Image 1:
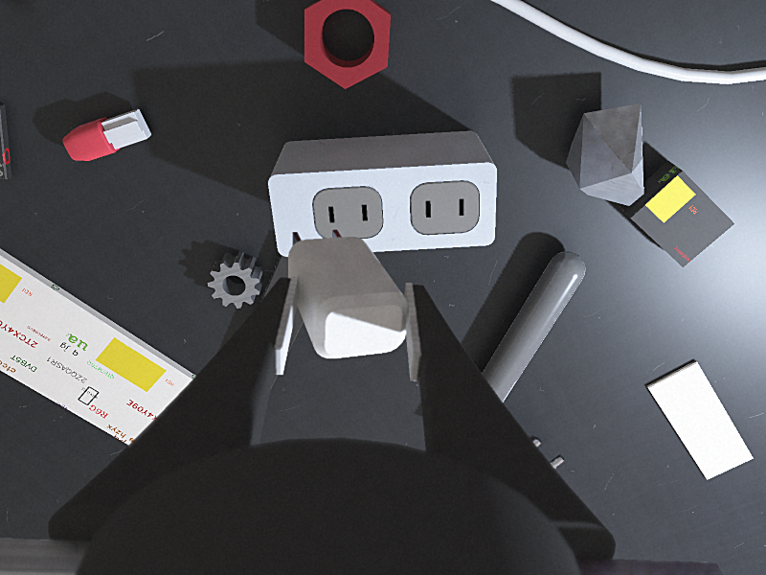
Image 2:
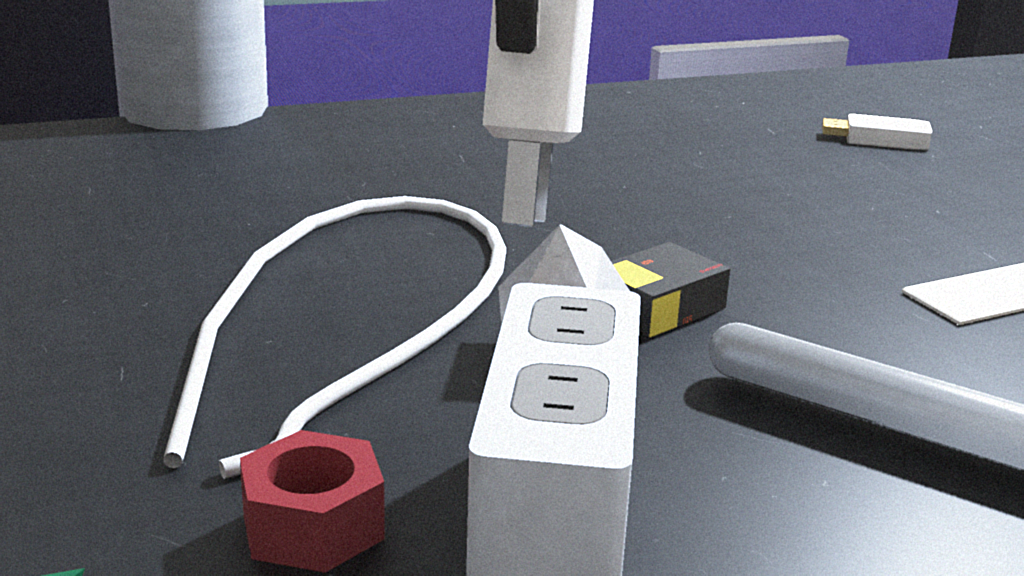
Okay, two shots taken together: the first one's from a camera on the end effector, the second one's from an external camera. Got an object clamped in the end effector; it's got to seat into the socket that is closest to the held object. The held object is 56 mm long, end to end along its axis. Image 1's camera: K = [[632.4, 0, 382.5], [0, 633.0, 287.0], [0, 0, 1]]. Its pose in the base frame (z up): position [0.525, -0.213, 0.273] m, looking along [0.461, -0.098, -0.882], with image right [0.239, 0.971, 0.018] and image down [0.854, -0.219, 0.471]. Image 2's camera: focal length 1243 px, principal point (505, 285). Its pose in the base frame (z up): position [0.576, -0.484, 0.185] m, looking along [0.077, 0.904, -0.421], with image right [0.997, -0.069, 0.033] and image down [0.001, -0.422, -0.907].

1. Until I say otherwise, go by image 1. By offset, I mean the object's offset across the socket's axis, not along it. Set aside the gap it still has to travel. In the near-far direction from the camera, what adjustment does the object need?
Move it farther from the camera.

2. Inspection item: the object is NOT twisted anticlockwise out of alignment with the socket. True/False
True
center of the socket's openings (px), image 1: (348, 213)
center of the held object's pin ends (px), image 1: (314, 239)
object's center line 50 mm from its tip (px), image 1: (357, 317)
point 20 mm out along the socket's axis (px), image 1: (346, 234)
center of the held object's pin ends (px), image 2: (524, 222)
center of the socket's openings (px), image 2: (560, 392)
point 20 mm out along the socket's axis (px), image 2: (565, 312)
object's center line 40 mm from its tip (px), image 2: (542, 23)
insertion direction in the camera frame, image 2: [-0.03, 0.91, 0.42]
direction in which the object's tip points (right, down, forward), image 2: [-0.09, 0.99, 0.15]
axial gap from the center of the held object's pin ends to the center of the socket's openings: 4.36 cm
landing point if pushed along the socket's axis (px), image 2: (516, 407)
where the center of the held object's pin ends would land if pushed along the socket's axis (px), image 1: (323, 192)

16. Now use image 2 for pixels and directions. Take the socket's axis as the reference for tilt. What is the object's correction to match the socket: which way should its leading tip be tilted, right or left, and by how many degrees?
Right, 2 degrees

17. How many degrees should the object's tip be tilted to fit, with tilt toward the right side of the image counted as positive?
2°
